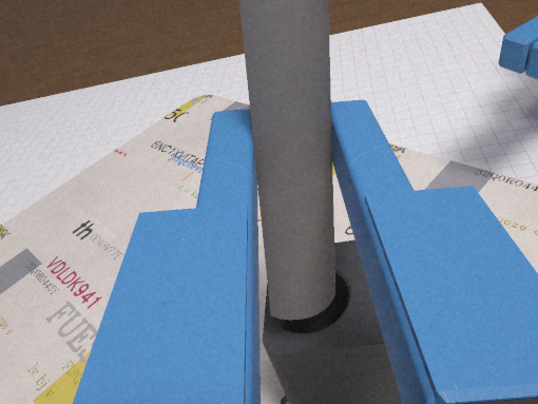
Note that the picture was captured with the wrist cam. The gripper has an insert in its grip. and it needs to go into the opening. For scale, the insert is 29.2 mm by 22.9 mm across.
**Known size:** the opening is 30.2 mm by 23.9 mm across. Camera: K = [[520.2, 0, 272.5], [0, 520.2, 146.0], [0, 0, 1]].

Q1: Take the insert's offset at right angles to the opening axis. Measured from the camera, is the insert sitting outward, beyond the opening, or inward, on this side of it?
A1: Inward
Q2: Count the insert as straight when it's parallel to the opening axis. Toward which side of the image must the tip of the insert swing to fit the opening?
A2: Right
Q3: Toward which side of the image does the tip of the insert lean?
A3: Left
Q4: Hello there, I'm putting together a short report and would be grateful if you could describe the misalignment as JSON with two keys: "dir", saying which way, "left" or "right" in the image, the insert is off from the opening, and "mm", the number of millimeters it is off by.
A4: {"dir": "left", "mm": 4.0}
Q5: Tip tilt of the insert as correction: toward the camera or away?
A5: As correction, the tip should be tilted 5° away from the camera.
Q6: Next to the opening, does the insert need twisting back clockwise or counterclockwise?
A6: clockwise
